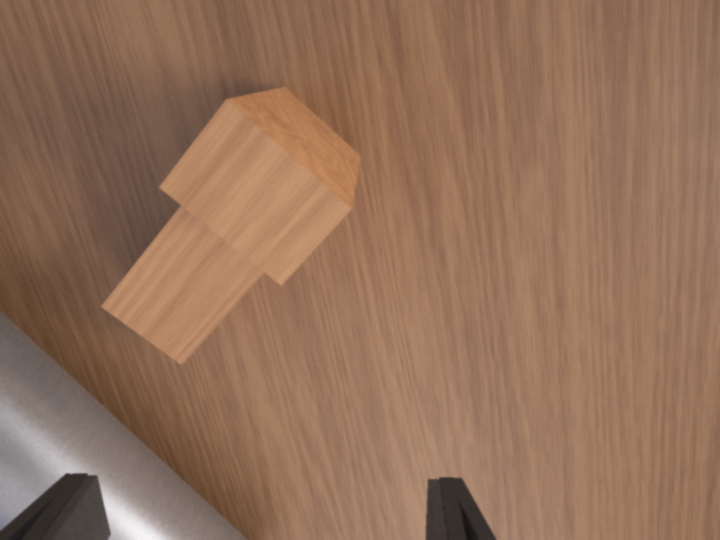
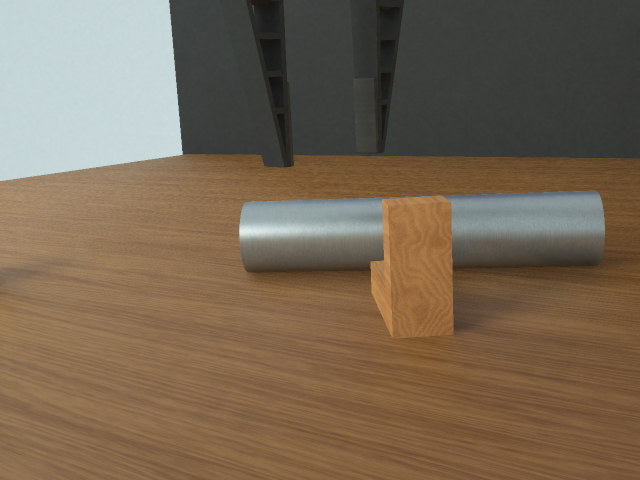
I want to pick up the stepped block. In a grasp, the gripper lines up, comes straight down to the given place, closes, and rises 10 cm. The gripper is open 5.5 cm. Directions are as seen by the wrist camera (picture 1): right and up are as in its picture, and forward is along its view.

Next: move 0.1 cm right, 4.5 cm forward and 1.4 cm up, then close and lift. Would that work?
No.

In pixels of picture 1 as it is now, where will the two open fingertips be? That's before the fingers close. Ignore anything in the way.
[193, 372] and [409, 373]

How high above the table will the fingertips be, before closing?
2.6 cm

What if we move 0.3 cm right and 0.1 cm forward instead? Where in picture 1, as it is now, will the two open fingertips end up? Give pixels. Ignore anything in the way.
[129, 500] and [445, 504]

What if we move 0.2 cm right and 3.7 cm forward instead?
[185, 437] and [415, 439]

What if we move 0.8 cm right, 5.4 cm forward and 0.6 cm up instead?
[229, 395] and [431, 396]

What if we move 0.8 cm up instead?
[105, 459] and [426, 463]
